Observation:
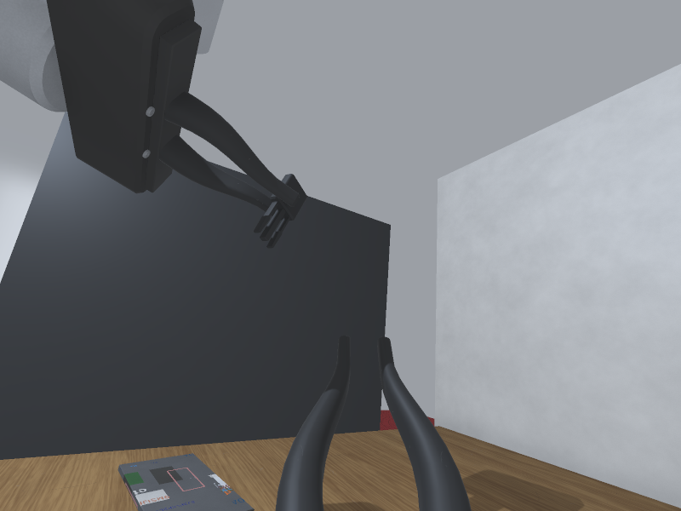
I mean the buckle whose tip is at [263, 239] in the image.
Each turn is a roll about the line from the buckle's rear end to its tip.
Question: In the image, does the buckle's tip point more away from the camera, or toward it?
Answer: toward
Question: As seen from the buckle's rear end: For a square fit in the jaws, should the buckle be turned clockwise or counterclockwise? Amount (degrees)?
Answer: clockwise, 31°
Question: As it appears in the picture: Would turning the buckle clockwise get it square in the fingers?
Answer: no
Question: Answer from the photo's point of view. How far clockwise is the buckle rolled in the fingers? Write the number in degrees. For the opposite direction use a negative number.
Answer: 31
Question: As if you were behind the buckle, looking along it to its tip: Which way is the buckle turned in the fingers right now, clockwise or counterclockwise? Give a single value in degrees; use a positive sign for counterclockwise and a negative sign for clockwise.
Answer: 31
